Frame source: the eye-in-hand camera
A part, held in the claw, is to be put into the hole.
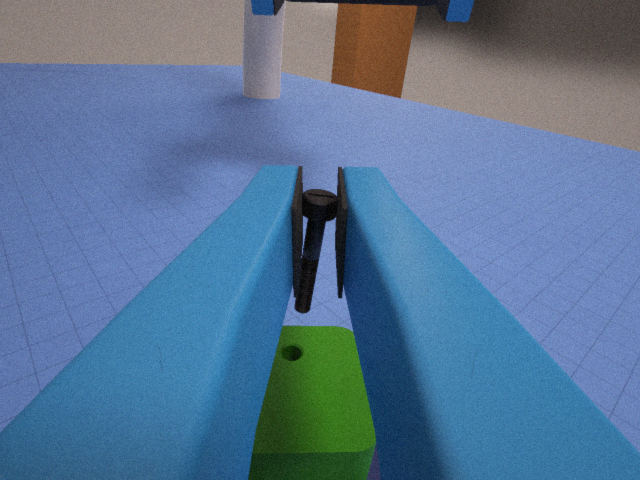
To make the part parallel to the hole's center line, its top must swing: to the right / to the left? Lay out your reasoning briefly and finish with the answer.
Bottom at [302, 308]
30 mm back along its center line: [316, 220]
If it were straight, that would be at [308, 219]
The difference has a component of 8.1 px to the right
At about 3.83 px/mm, that's 8.1 / 3.83 = 2.1 mm
Its top leans asin(2.1 / 30) = 4° that way, so its bottom points to the left
Final answer: left
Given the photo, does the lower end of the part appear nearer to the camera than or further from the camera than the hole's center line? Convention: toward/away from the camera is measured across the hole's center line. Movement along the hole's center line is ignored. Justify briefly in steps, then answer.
Bottom at [302, 308], hole at [291, 351]
Gap along the axis ≈ 15.2 mm
Pushed straight in, it lands at [299, 344]
Its miss has a component of 7.4 px further from the camera
Scale that way ≈ 2.38 px/mm
Offset = 7.4 / 2.38 = 3.1 mm
Final answer: further
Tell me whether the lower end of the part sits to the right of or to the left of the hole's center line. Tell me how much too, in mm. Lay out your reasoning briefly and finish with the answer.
Bottom at [302, 308], hole at [291, 351]
Gap along the axis ≈ 15.2 mm
Pushed straight in, it lands at [299, 344]
Its miss has a component of 7.3 px to the right
Scale that way ≈ 3.15 px/mm
Offset = 7.3 / 3.15 = 2.3 mm
Final answer: 2.3 mm right
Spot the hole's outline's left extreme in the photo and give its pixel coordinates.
[281, 351]
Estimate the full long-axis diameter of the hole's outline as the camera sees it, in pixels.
20
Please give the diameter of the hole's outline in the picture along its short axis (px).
15
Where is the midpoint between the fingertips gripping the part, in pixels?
[319, 206]
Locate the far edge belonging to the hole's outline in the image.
[292, 344]
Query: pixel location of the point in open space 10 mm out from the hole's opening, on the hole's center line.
[293, 327]
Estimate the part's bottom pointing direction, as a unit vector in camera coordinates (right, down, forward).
[-0.15, 0.86, 0.49]
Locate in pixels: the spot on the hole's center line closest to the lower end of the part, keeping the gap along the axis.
[293, 314]
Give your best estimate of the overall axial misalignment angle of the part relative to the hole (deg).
4
